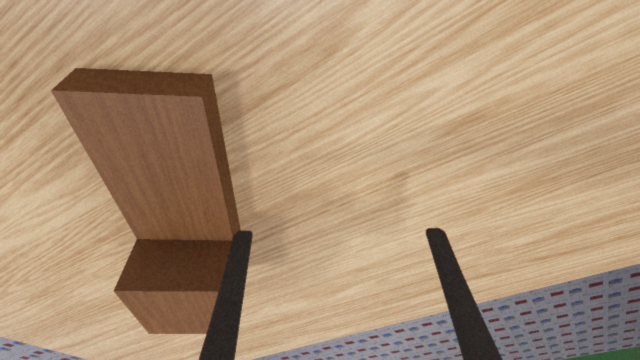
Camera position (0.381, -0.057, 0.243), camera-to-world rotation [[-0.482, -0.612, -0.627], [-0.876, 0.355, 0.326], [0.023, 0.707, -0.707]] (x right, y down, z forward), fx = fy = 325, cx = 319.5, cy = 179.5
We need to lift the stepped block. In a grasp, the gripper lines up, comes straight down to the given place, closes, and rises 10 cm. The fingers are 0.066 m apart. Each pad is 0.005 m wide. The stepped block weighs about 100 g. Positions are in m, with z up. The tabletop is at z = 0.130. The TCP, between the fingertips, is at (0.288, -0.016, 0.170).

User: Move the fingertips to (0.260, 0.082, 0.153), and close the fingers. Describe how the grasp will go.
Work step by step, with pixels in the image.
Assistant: Open fingertips: (147, 284) and (264, 282)
Their height above the table: 0.023 m
Way in: clear.
The fingers overlap it by 0.021 m from their tips.
Width at the pads: 0.048 m
Once gripped, the pads press on it head-on.
Weight: about 100 g
Center of mass: (185, 241), 0.033 m horizontally from the middle of where it's gripped
The pads can hold that.
Answer: It's held firmly, and lifts cleanly.
